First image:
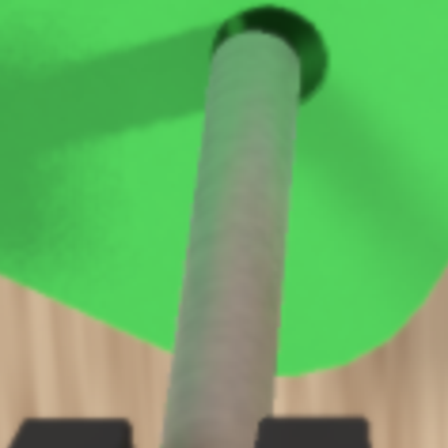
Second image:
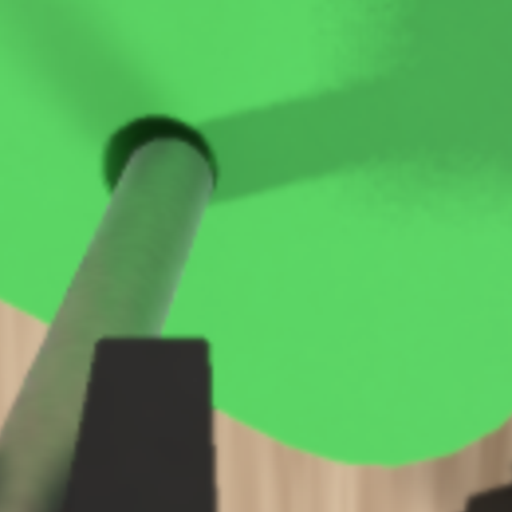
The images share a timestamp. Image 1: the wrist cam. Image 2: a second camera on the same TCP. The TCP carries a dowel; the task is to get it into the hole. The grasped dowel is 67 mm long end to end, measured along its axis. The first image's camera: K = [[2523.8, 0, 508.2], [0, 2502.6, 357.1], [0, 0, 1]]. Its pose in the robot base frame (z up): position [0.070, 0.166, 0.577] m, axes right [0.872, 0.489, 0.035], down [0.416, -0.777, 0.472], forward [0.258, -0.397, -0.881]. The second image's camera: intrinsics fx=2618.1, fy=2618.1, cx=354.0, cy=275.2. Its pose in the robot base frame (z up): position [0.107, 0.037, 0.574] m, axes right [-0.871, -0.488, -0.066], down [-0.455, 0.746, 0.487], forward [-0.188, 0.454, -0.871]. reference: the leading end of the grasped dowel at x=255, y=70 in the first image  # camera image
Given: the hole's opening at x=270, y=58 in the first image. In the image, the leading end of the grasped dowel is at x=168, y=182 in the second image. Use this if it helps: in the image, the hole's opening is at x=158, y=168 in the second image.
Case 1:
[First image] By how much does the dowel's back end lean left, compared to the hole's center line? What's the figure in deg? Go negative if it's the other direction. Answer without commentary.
-3

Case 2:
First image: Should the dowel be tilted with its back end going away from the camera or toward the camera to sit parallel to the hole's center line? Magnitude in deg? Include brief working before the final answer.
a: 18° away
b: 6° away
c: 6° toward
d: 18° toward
If it were straight, the dowel would be seen about 26° from end-on
It's seen about 32° from end-on
Its back end leans 32 - 26 = 6° away from the camera, so its tip points toward the camera
Final answer: c
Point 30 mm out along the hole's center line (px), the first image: x=222, y=306
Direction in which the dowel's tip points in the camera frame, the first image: [-0.02, -0.62, 0.78]
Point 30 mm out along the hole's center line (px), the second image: x=103, y=396
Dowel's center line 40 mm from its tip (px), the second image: x=66, y=427
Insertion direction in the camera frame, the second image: [0.03, -0.43, 0.90]
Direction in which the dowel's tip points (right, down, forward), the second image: [0.05, -0.32, 0.95]
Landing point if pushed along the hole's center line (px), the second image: x=170, y=170
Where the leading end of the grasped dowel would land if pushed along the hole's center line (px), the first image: x=258, y=57

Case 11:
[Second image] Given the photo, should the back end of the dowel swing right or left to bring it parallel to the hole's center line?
Right

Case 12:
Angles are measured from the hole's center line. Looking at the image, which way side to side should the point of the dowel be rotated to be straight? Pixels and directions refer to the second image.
Left

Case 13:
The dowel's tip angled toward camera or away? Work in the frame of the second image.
away

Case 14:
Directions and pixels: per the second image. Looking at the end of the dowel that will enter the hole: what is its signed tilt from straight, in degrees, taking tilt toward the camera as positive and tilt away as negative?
-6°

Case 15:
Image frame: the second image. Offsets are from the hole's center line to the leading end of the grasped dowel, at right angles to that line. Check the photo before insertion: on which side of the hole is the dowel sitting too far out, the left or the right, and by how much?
The right, 0.7 mm

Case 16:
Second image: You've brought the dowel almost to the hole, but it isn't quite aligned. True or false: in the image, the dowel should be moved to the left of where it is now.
True
